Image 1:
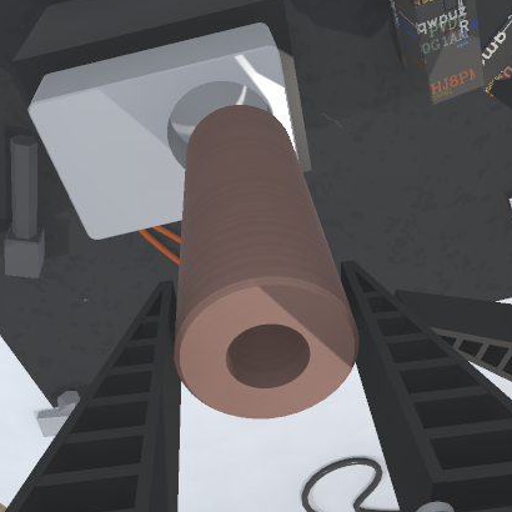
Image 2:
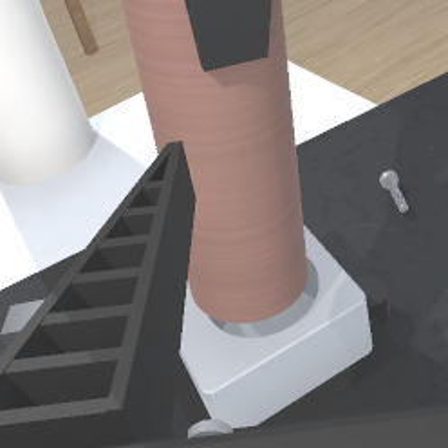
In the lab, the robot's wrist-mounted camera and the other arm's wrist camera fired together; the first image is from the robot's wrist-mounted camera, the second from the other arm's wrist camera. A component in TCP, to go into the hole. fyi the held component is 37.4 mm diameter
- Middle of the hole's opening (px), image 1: [221, 134]
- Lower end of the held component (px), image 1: [240, 157]
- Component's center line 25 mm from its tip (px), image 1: [244, 188]
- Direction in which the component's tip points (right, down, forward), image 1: [-0.09, -0.55, 0.83]
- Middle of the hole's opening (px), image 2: [261, 288]
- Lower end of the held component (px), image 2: [249, 276]
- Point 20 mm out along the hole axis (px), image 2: [250, 247]
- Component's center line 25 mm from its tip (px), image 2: [239, 216]
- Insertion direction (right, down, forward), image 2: [0.12, 0.80, 0.59]
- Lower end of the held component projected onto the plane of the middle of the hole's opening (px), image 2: [257, 303]
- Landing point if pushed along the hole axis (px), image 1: [237, 141]
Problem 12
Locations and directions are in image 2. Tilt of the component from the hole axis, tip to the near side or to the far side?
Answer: Near side
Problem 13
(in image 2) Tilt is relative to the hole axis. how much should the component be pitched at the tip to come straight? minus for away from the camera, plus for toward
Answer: -2.0°
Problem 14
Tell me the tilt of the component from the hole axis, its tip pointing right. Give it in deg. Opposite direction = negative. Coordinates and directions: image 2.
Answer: -5.2
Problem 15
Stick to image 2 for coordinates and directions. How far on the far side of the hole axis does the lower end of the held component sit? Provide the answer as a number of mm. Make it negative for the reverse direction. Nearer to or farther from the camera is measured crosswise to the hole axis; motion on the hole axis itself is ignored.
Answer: -5.5
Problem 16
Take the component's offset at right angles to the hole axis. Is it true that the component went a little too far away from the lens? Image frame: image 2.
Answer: No
